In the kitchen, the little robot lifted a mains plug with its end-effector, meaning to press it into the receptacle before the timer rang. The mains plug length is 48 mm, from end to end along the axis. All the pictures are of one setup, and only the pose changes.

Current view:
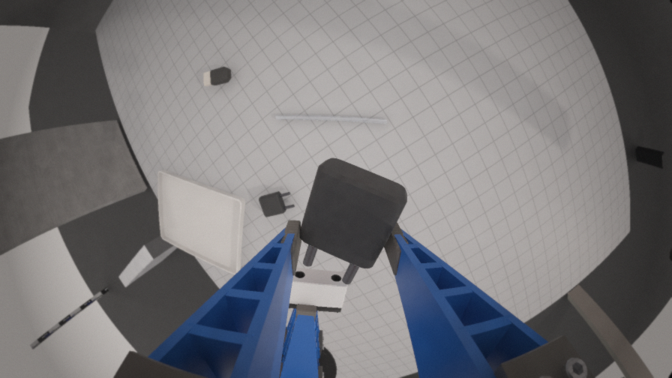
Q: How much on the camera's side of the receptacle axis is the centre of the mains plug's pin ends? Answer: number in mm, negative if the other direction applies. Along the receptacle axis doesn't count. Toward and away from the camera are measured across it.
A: 12.3
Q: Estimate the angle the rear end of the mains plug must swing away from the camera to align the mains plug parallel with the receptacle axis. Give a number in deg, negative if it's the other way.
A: 4
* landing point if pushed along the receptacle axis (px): (322, 294)
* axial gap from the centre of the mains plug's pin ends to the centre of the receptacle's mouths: 14.7 mm

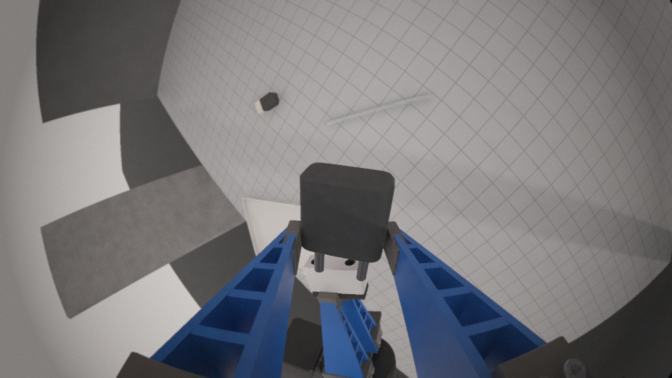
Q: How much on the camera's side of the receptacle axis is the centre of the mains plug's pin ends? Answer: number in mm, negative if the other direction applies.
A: 17.7
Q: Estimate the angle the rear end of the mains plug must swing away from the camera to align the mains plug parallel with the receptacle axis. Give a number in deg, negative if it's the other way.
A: 8
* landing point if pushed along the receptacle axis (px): (342, 282)
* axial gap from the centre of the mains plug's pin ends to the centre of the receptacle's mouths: 5.4 mm

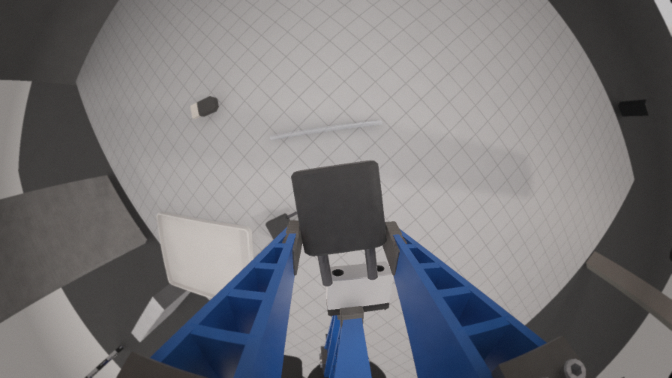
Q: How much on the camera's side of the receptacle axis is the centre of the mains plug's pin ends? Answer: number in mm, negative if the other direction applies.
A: 10.3
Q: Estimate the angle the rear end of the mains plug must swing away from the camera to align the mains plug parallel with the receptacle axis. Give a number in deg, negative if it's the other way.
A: -8
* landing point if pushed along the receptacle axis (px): (350, 284)
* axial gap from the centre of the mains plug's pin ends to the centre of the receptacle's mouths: 1.6 mm

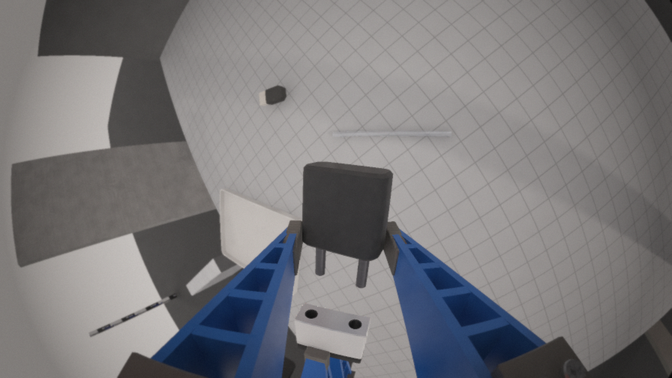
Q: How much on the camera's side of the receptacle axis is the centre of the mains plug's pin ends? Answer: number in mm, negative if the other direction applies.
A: -12.3
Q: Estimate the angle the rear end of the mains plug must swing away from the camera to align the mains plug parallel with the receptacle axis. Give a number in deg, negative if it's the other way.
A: -5
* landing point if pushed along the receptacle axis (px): (338, 299)
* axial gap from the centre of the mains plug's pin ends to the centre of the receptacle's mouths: 12.1 mm

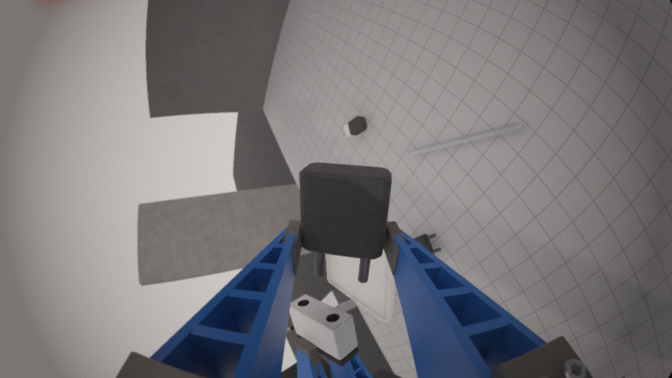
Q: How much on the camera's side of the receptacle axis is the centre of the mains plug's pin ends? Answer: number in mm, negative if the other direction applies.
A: -7.3
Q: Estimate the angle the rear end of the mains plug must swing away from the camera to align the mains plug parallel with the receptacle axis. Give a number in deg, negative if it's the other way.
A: 13
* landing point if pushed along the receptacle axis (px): (344, 295)
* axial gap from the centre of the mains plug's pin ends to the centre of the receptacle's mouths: 9.4 mm

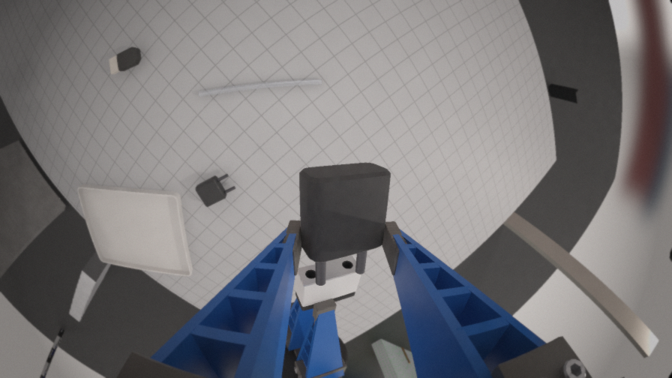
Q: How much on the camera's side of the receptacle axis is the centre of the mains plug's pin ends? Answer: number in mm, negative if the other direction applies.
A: 8.3
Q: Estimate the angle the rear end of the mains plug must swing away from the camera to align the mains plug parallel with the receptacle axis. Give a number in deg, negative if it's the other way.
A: -9
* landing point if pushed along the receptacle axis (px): (339, 285)
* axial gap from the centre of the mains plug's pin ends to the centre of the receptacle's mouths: 5.4 mm

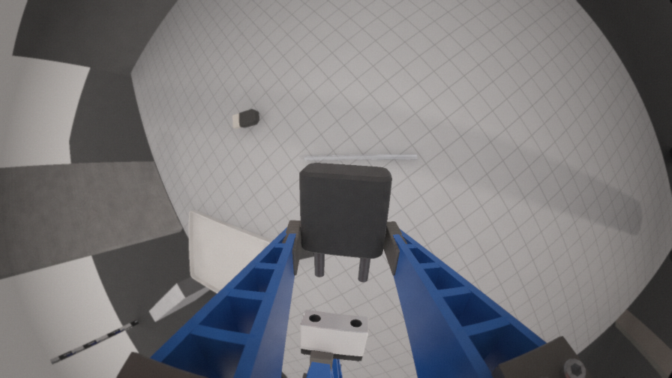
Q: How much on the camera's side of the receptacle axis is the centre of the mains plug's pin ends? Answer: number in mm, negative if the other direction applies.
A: -5.8
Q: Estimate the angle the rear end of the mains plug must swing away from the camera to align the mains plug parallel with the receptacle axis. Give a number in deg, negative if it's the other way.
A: 7
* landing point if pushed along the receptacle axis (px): (337, 313)
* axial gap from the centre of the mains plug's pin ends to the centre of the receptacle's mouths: 21.1 mm

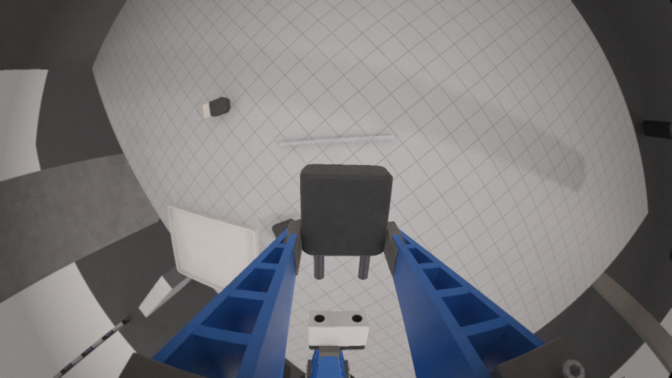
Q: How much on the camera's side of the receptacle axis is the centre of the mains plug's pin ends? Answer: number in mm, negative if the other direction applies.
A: 0.0
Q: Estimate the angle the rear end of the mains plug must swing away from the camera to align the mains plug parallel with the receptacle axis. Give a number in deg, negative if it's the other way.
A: 0
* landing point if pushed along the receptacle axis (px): (338, 318)
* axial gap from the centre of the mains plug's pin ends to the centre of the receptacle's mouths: 28.3 mm
